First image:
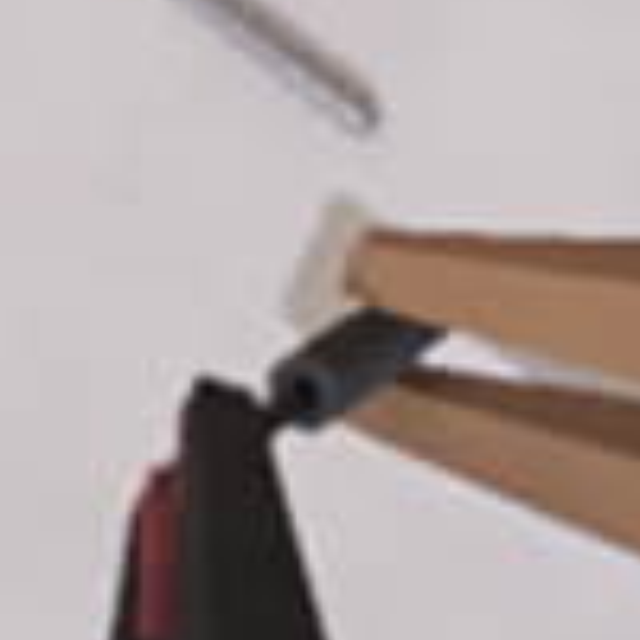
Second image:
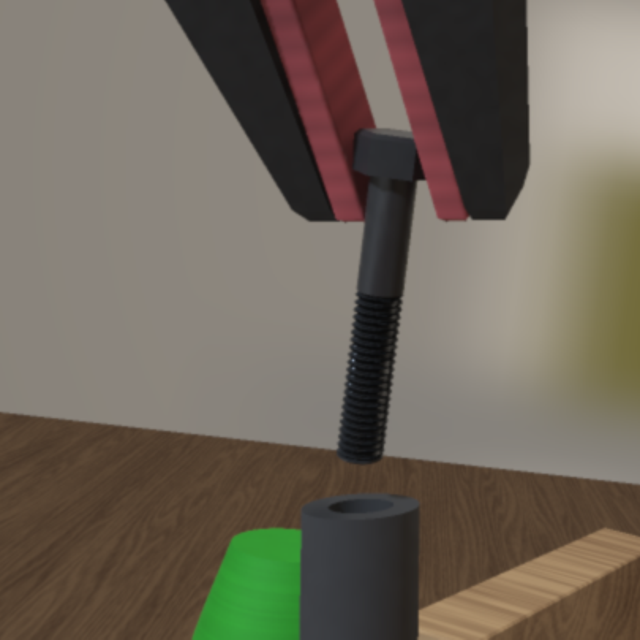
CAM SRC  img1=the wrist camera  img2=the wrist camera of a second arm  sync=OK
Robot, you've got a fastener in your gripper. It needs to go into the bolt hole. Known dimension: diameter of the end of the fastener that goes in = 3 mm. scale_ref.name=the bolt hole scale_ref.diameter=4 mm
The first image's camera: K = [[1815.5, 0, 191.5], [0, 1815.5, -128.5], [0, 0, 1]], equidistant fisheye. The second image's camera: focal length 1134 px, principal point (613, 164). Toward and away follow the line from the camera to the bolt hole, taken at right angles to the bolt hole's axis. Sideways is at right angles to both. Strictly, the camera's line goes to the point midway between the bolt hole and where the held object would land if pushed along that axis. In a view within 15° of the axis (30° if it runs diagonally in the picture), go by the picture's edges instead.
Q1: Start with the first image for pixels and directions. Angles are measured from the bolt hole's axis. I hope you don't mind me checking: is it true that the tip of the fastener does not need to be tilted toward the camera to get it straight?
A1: No

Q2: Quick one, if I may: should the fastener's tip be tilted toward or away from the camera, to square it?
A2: Toward
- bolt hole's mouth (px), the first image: (301, 394)
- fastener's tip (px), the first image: (283, 408)
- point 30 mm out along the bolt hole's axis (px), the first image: (93, 535)
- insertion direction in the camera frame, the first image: [0.54, -0.11, 0.83]
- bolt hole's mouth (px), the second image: (361, 505)
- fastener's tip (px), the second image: (359, 456)
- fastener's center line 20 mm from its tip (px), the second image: (398, 141)
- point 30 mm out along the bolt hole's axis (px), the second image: (367, 32)
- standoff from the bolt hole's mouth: 3 mm
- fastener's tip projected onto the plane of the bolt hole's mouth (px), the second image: (359, 506)
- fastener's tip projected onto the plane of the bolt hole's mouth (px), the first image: (301, 395)

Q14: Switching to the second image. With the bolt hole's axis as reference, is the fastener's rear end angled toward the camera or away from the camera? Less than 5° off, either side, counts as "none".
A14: toward

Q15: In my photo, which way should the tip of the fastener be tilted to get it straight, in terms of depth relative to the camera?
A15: Toward the camera
